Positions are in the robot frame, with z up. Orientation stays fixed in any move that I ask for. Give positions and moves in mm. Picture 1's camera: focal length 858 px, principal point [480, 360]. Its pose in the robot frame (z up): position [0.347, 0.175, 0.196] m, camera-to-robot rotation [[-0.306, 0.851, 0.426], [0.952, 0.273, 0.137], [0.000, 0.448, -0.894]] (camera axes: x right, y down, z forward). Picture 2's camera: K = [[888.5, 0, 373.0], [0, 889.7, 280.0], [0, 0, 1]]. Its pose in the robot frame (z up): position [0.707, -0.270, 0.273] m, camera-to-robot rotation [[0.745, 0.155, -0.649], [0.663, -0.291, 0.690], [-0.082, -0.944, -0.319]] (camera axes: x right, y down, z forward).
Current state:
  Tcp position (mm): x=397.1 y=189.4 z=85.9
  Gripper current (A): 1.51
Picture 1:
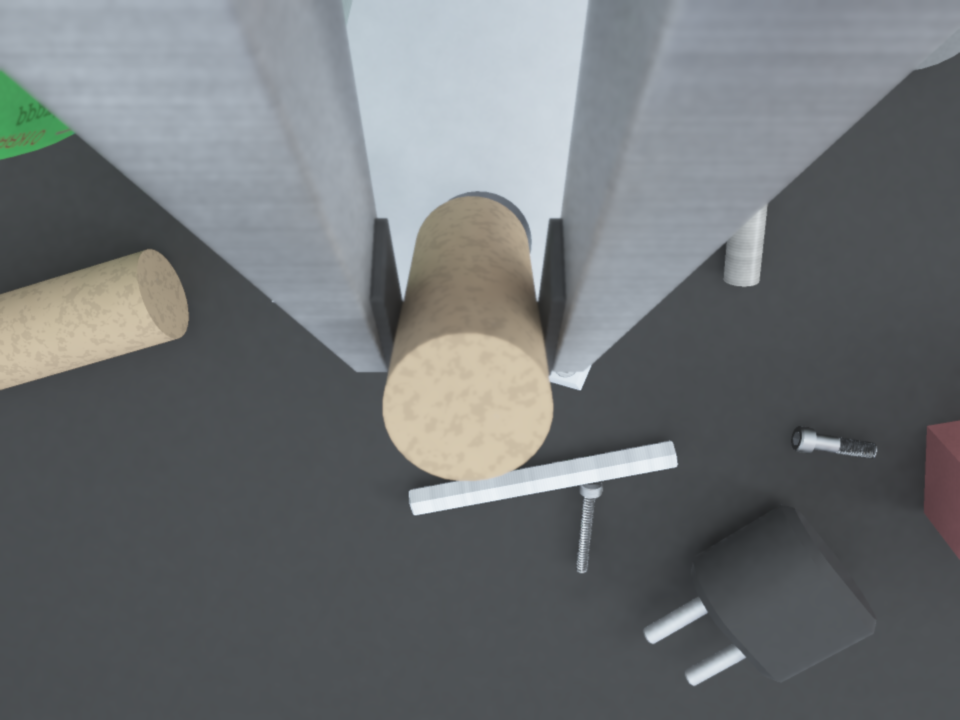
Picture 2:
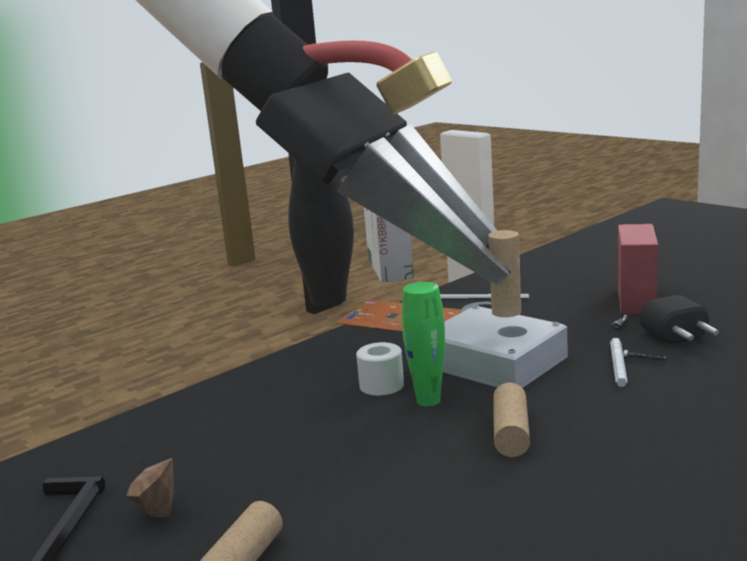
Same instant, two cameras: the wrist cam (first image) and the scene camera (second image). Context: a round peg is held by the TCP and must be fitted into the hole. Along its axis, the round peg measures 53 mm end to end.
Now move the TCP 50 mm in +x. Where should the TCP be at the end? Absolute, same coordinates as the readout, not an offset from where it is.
x=447.1 y=189.4 z=85.9
